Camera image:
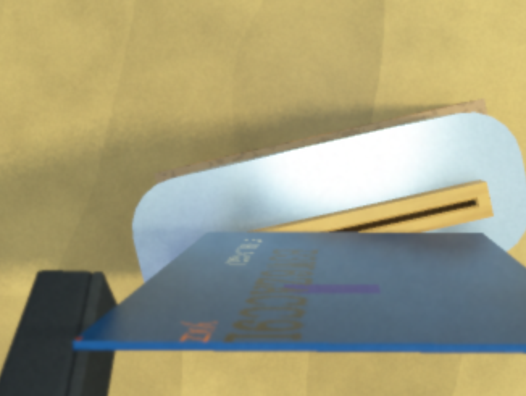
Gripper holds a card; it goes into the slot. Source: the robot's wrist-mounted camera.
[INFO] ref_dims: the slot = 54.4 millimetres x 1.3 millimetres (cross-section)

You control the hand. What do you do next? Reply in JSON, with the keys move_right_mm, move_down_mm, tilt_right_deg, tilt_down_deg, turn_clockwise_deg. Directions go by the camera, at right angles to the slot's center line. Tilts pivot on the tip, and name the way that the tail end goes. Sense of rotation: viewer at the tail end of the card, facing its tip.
{"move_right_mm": 0.0, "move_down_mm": 0.1, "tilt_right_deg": 0, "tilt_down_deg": 0, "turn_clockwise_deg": -13}
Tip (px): (344,234)
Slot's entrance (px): (344,231)
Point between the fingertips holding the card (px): (346,293)
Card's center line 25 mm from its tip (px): (345,253)
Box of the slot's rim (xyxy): [219, 200, 471, 262]
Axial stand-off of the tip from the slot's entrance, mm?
Unclear when looking along the axis: probably 3 to 21 mm. A side view would help.
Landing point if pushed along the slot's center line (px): (344,230)
